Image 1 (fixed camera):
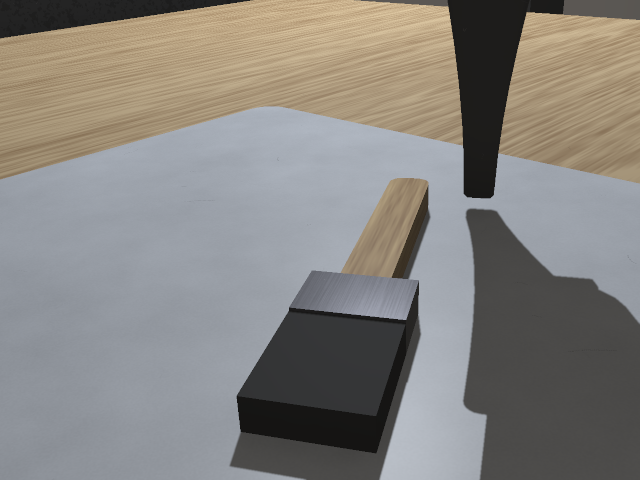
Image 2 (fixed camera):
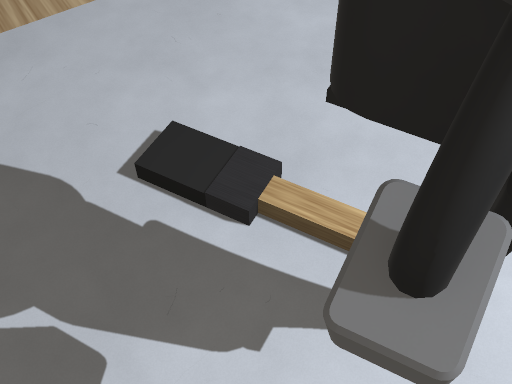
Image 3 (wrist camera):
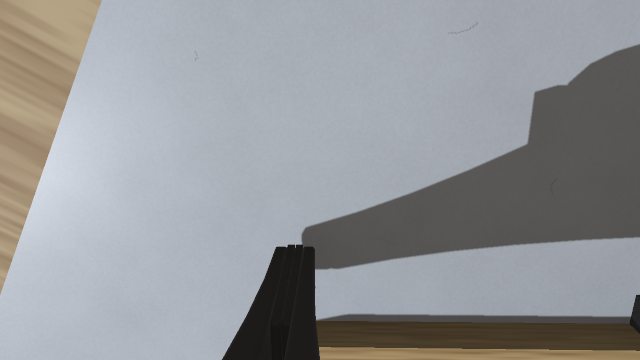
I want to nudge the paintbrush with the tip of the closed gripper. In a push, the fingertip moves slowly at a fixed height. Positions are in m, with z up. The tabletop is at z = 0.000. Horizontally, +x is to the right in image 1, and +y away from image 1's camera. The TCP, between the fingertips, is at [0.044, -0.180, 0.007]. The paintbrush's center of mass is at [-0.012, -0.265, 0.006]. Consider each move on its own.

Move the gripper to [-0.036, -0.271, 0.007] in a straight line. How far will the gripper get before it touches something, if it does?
About 0.037 m

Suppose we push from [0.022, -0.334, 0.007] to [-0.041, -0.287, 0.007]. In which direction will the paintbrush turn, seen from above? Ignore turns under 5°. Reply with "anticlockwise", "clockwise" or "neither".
clockwise

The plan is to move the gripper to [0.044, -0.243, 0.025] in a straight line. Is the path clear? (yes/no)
yes
